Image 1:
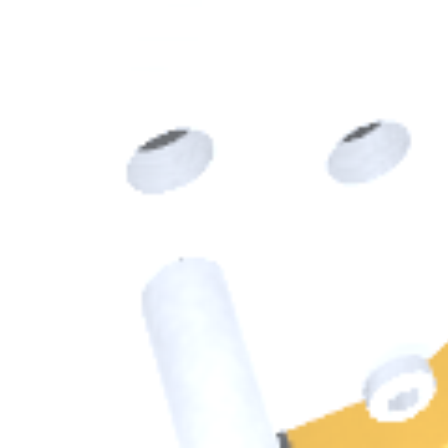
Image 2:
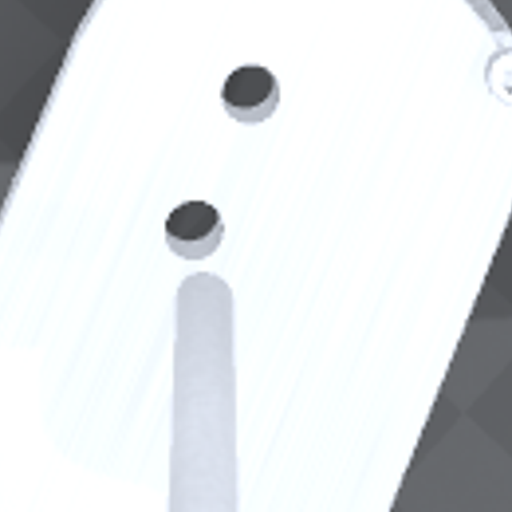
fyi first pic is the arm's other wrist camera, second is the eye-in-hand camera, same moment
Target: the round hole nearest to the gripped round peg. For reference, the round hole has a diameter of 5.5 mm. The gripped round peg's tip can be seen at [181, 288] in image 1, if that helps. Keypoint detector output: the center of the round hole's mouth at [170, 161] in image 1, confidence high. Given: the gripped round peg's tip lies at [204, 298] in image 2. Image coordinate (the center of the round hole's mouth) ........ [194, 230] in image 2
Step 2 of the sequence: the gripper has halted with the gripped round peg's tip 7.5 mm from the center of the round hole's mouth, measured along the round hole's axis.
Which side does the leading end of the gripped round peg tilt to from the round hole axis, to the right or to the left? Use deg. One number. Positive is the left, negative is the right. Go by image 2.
-8
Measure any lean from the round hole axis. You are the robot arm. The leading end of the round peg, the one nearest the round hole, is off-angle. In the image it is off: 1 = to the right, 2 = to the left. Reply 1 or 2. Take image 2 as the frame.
1
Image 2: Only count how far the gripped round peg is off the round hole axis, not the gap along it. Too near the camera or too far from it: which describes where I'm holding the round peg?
Too far from it.
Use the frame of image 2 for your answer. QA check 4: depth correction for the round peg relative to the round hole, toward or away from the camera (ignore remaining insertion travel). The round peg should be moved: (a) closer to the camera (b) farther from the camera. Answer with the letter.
a
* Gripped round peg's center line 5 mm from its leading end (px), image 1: [204, 366]
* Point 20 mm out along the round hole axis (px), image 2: [225, 381]
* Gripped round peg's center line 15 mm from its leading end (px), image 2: [203, 426]
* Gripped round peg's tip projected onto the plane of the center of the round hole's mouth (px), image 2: [194, 246]
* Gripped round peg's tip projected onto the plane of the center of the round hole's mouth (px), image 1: [146, 169]
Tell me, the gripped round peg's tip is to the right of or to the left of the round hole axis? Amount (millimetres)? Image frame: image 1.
1.5 mm left
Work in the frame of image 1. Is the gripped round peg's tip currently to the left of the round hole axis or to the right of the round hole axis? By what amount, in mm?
1.5 mm left
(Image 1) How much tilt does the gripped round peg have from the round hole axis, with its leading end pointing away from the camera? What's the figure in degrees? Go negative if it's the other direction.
8
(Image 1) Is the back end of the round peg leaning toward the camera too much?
Yes
